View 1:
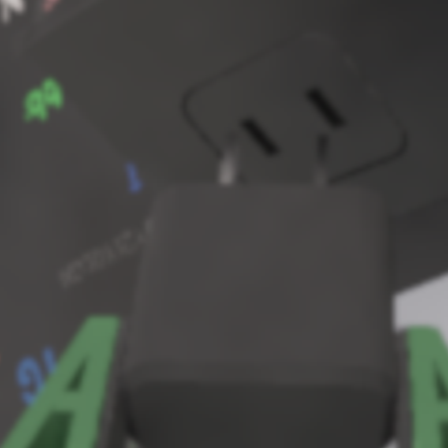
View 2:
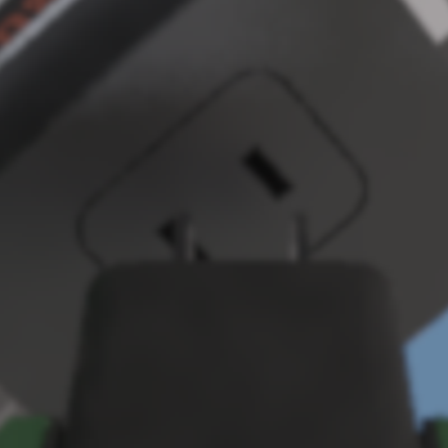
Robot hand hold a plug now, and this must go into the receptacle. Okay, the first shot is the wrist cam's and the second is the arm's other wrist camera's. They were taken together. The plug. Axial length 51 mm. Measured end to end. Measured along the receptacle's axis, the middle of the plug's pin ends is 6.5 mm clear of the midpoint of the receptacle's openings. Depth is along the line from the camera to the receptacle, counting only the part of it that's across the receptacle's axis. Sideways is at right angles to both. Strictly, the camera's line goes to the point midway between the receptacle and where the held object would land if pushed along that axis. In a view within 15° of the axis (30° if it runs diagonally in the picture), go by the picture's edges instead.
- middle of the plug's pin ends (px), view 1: (277,149)
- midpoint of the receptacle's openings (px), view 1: (292,123)
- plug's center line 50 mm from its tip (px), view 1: (258,413)
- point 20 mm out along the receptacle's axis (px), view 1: (249,213)
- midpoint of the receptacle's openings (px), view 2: (225,209)
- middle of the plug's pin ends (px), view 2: (241,234)
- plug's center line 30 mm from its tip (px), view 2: (241,396)
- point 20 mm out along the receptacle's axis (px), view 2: (272,286)
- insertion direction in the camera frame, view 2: [-0.25, -0.59, 0.76]
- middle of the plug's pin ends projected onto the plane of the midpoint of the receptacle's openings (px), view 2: (227,211)
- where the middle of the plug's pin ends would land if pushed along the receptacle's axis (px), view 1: (290,121)

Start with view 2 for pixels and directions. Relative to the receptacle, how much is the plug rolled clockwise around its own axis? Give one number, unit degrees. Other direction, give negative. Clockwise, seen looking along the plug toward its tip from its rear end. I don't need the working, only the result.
+37.9

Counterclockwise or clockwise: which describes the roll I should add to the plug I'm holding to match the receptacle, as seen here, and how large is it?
Counterclockwise, 37.9°.

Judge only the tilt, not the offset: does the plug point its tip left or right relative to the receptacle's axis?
right

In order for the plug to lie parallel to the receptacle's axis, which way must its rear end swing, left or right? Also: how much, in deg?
right, 15.3 degrees

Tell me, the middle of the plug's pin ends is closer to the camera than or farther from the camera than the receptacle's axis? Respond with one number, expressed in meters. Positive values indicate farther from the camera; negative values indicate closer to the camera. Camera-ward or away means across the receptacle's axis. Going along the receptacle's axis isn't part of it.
+0.0004

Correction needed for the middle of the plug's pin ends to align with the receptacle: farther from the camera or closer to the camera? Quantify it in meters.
closer, 0.0004 m
